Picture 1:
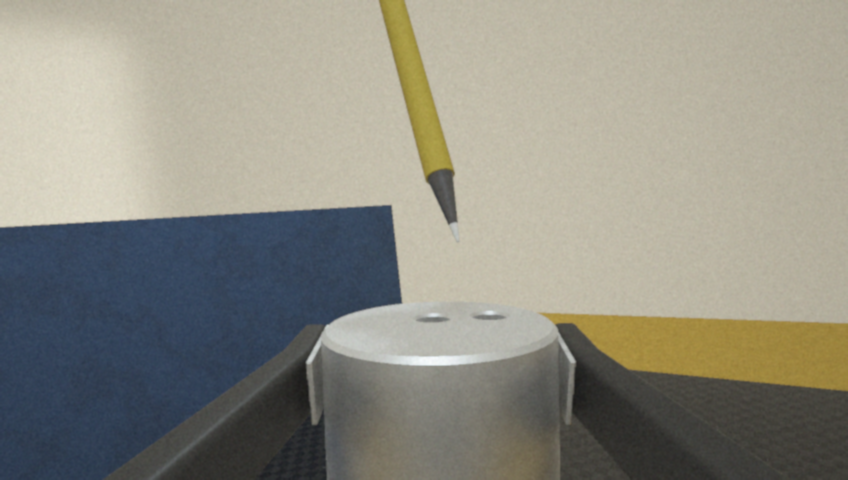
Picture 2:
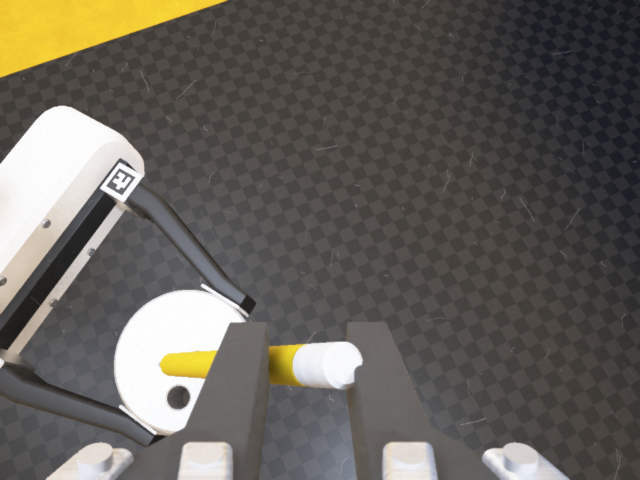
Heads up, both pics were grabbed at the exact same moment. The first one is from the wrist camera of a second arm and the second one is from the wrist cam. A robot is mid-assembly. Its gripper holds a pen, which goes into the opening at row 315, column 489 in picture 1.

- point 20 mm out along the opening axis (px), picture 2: (167, 397)
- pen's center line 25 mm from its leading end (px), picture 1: (436, 163)
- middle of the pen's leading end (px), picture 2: (158, 364)
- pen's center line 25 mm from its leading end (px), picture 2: (174, 364)
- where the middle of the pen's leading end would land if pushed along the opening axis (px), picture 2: (171, 367)
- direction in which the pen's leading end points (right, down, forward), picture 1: [0.22, 0.90, -0.38]
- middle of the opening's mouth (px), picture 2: (178, 397)
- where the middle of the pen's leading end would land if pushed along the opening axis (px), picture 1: (460, 324)
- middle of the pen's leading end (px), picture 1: (458, 241)
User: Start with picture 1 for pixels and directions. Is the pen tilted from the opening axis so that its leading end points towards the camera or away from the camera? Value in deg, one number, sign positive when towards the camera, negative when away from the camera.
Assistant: 25
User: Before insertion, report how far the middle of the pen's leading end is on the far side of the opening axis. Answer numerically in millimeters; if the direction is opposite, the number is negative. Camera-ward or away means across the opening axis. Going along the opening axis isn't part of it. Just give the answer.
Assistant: -10.8
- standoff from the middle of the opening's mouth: 22.3 mm
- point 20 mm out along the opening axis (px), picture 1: (487, 246)
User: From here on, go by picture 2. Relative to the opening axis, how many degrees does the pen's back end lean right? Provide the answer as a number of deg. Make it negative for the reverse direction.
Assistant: 28
